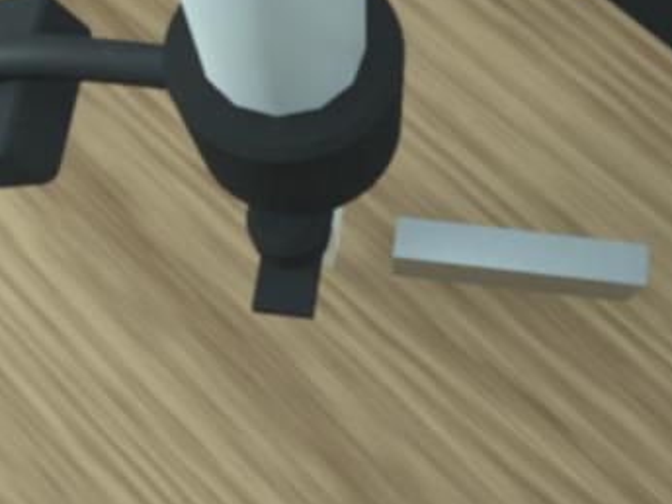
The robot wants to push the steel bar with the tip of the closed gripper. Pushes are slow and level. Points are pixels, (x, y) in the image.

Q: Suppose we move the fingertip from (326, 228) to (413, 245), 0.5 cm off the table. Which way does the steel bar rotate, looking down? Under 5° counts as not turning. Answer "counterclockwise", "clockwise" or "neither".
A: neither
